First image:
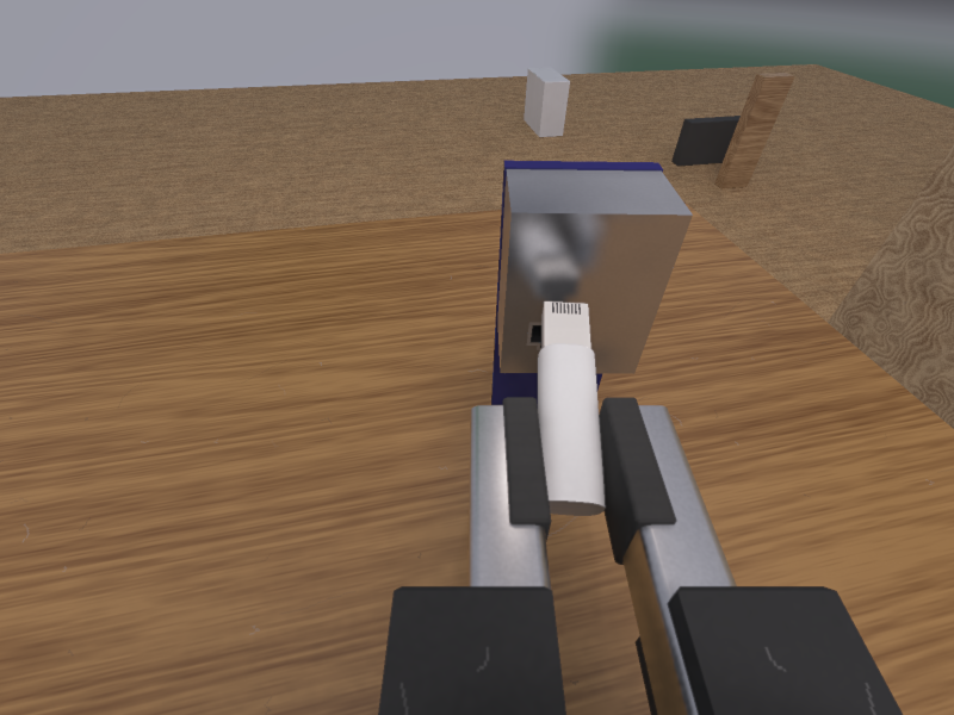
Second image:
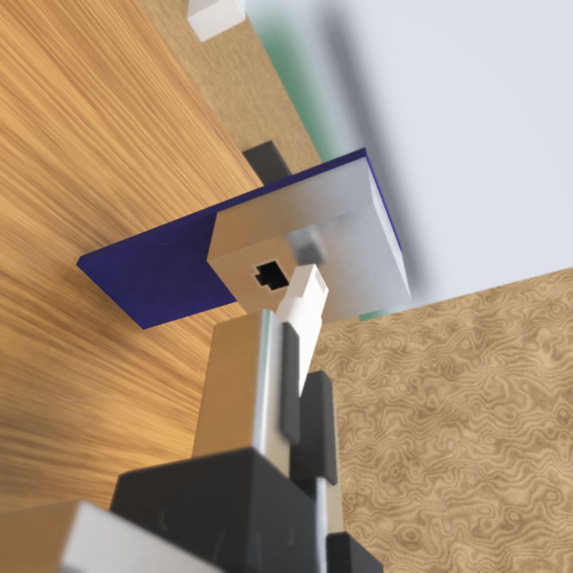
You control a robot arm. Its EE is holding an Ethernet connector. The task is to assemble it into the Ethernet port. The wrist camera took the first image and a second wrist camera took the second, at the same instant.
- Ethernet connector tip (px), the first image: [564, 309]
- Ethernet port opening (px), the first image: [551, 334]
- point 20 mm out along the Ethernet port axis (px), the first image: [559, 382]
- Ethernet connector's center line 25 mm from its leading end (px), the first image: [566, 389]
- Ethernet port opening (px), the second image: [273, 276]
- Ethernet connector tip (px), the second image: [312, 278]
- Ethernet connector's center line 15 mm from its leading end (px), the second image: [300, 312]
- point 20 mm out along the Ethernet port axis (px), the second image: [269, 321]
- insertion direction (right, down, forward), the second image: [0.03, -0.71, 0.70]
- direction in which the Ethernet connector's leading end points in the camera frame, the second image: [0.27, -0.70, 0.66]
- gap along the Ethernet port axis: 5.3 mm
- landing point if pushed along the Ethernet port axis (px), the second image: [312, 266]
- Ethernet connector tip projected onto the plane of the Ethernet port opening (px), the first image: [561, 298]
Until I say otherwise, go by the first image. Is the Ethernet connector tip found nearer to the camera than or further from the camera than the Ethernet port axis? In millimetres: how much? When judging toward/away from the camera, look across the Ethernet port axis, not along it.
nearer, 12.7 mm
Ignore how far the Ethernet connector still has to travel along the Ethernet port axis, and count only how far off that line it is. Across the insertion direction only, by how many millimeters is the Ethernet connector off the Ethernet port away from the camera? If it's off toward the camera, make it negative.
-12.7 mm
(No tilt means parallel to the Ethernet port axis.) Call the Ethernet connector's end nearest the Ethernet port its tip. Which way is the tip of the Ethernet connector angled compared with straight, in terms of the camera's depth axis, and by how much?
Toward the camera, 12°
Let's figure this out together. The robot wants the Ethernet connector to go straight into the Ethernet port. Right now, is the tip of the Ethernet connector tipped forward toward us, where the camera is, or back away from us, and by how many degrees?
Forward toward us, 12 degrees.
